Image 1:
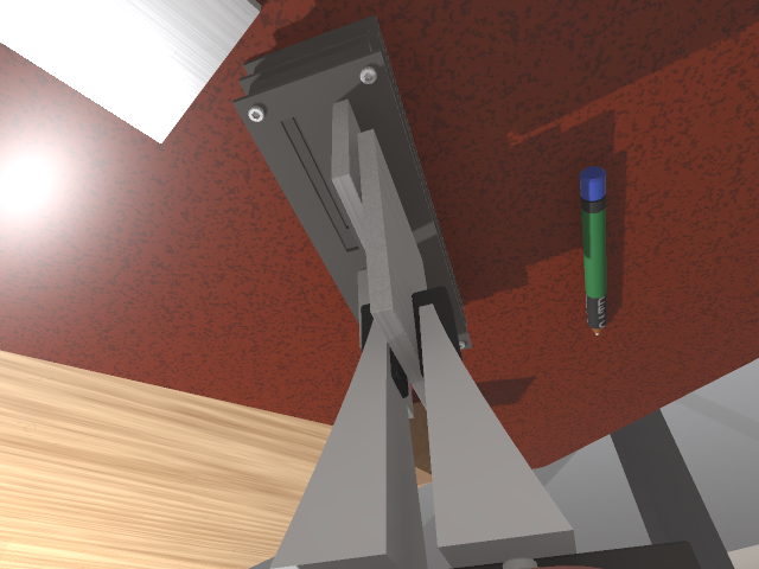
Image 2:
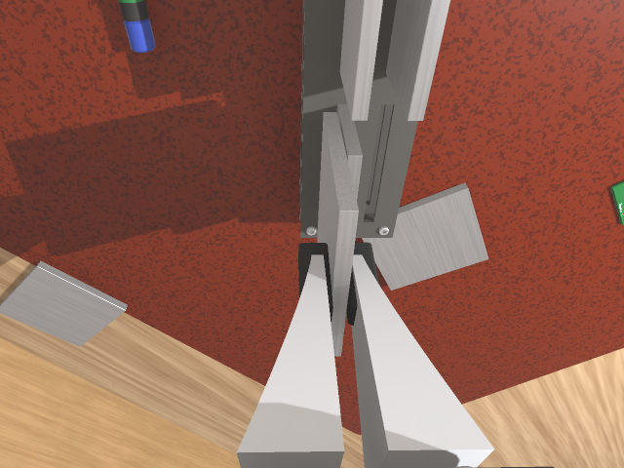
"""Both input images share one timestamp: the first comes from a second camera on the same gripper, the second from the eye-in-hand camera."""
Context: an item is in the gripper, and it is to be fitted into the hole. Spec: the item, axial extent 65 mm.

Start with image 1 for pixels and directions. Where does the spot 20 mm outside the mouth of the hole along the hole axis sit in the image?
(323,229)
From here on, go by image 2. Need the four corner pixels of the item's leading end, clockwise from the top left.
(323,111), (336,111), (327,239), (317,239)
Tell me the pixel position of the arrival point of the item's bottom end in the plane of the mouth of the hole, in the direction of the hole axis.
(323,164)
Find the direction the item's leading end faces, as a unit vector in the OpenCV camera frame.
[-0.02, -0.62, 0.79]
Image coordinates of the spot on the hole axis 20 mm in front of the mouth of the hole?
(384,196)
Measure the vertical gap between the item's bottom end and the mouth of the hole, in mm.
14.1
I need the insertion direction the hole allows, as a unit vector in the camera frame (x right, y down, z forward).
[-0.02, -0.67, 0.74]
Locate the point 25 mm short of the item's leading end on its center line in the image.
(330,216)
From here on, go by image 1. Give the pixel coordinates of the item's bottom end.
(394,204)
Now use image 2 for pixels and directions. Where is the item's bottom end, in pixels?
(325,182)
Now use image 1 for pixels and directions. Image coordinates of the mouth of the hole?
(324,192)
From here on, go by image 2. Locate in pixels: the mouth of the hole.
(377,170)
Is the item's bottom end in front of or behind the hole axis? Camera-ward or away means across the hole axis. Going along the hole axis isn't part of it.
In front
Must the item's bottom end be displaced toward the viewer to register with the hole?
No
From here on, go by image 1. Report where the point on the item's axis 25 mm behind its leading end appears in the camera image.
(401,259)
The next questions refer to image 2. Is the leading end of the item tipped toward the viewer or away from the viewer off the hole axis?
Away
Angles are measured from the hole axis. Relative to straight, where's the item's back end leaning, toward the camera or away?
It's leaning toward the camera.
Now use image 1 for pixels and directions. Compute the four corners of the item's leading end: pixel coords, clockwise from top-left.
(357,133), (373,128), (422,259), (409,262)
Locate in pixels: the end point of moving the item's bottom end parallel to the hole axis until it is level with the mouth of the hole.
(391,179)
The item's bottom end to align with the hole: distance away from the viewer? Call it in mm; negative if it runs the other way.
4.6
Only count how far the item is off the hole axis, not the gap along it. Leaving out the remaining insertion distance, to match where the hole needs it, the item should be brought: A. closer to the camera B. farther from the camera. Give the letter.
B
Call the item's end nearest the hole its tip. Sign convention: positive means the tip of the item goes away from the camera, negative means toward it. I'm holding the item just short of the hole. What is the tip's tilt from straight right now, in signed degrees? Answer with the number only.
-3
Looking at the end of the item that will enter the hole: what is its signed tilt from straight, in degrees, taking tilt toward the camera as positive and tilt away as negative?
3°
